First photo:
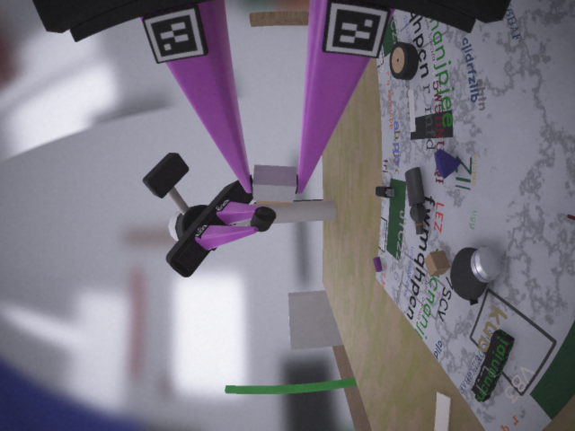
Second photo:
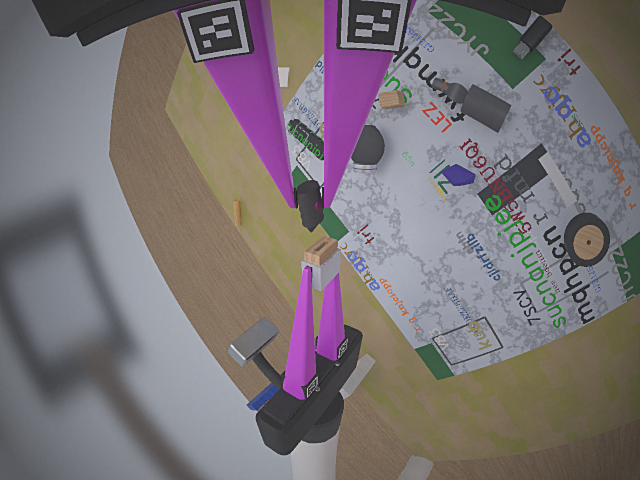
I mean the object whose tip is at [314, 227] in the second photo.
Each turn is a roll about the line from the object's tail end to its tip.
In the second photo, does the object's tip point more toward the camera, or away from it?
away
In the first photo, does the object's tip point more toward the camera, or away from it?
toward
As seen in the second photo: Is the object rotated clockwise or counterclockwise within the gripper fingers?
clockwise
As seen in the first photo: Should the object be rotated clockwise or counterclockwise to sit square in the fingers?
clockwise
